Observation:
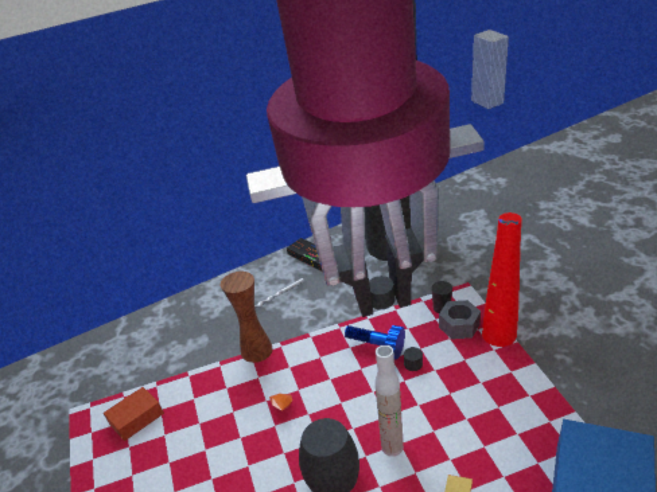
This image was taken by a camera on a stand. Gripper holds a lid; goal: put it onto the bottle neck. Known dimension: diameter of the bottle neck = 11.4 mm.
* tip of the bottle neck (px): (384, 351)
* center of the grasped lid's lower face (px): (382, 300)
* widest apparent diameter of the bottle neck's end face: 18 px
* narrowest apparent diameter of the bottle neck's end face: 13 px
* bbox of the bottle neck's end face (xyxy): [375, 344, 393, 357]
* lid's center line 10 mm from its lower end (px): (380, 289)
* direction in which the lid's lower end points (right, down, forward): [0.11, 0.69, 0.71]
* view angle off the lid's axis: 45 degrees
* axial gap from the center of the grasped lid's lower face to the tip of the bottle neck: 37 mm
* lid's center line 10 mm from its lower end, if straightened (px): (381, 288)
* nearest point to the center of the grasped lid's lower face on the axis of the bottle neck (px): (380, 309)
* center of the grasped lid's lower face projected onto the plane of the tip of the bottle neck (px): (385, 342)
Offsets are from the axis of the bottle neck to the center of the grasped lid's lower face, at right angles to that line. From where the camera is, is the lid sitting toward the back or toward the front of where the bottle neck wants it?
back
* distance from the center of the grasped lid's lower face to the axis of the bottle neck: 8 mm
